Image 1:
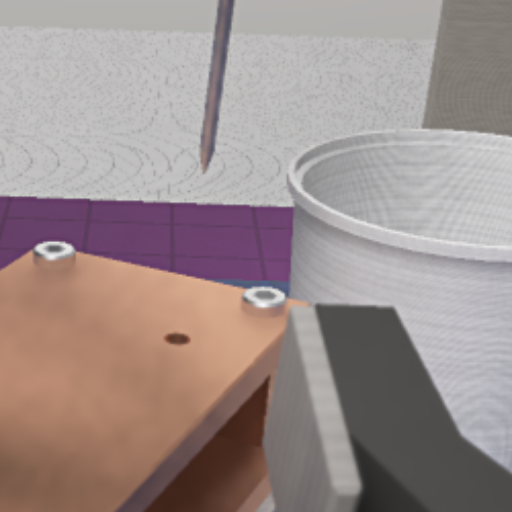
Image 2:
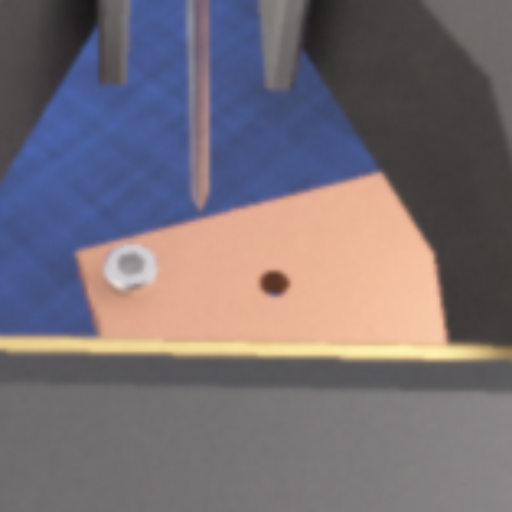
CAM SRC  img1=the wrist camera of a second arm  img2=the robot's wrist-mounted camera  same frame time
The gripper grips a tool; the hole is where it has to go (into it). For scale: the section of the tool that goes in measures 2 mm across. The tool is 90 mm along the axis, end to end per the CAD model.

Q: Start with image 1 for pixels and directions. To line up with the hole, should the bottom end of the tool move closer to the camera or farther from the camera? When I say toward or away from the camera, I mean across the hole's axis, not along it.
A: closer
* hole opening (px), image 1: (177, 338)
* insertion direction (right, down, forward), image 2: [0.03, 0.75, 0.66]

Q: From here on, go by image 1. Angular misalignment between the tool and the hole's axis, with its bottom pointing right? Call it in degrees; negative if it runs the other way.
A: -3.0

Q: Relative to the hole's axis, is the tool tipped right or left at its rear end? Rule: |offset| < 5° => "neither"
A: neither
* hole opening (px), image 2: (274, 283)

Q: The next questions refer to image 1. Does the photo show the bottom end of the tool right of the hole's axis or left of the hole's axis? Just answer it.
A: right

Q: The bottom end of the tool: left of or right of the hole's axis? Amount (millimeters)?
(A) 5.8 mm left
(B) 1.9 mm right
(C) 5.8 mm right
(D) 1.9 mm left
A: B
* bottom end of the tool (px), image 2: (200, 208)
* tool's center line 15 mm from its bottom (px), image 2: (199, 105)
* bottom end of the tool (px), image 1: (203, 173)
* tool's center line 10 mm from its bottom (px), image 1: (213, 99)
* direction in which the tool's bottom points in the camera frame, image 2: [0.02, 0.79, 0.61]

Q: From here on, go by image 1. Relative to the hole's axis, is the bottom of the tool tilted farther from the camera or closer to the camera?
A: farther
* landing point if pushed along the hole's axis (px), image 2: (201, 317)
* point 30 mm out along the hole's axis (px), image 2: (281, 112)
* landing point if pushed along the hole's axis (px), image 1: (193, 311)

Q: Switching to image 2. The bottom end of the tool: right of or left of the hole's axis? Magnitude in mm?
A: 8.4 mm left
